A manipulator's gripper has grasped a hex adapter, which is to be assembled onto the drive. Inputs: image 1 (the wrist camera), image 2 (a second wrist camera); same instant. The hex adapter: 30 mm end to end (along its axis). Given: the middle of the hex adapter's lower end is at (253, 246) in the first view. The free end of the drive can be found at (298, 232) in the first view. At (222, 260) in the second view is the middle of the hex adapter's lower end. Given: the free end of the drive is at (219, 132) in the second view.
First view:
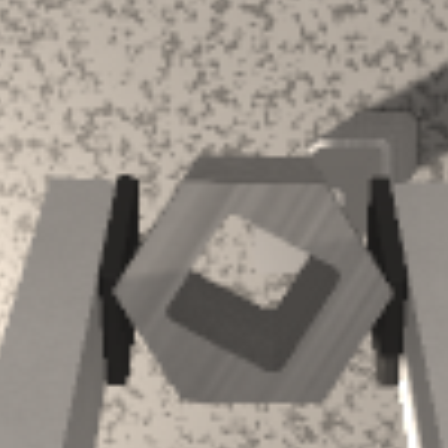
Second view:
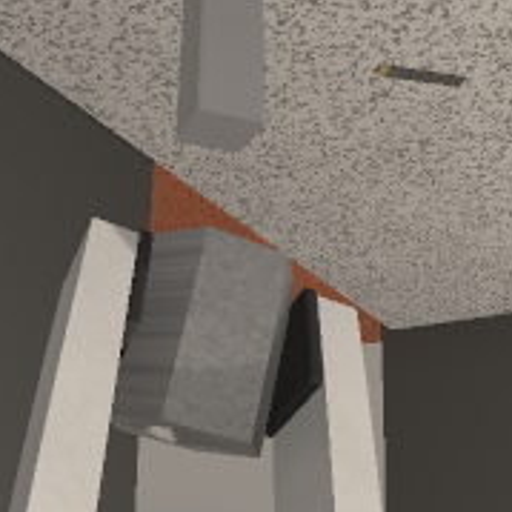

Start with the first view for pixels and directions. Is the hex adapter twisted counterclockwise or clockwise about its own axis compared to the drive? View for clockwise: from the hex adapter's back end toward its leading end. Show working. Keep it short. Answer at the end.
Across its leading end, its midline runs from (169, 199) to (337, 290)
Matched to the drive, that would run from (155, 243) to (350, 245)
So it's rolled about 30° clockwise
So: Clockwise
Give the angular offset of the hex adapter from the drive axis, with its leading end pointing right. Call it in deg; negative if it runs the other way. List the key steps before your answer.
Leading end at (253, 246)
30 mm back along its center line: (253, 294)
If it were straight, that would be at (192, 297)
The difference has a component of 58.9 px right
At about 9.93 px/mm, that's 58.9 / 9.93 = 5.9 mm
Its back end leans asin(5.9 / 30) = 11° that way, so its leading end points left
So: -11
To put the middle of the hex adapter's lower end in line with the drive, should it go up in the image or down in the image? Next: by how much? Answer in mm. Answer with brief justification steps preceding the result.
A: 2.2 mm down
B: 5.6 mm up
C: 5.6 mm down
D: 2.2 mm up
Leading end at (253, 246), drive at (298, 232)
Gap along the axis ≈ 23.0 mm
Pushed straight on, it lands at (285, 217)
Its miss has a component of 14.2 px up in the image
Scale that way ≈ 6.58 px/mm
Offset = 14.2 / 6.58 = 2.2 mm
So: A
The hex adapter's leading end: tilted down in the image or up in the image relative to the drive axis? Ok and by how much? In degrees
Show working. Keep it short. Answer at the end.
Leading end at (253, 246)
30 mm back along its center line: (253, 294)
If it were straight, that would be at (192, 297)
The difference has a component of 5.0 px up in the image
At about 9.15 px/mm, that's 5.0 / 9.15 = 0.5 mm
Its back end leans asin(0.5 / 30) = 1° that way, so its leading end points down in the image
So: Down, 1°
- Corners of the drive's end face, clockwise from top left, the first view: (254, 189), (343, 190), (343, 274), (253, 271)
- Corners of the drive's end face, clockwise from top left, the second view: (197, 108), (267, 123), (239, 154), (174, 141)
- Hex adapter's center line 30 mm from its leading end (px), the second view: (181, 434)
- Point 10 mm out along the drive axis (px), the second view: (218, 183)
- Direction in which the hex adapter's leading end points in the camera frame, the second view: [0.22, -0.87, 0.45]
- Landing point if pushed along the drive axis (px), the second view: (224, 139)
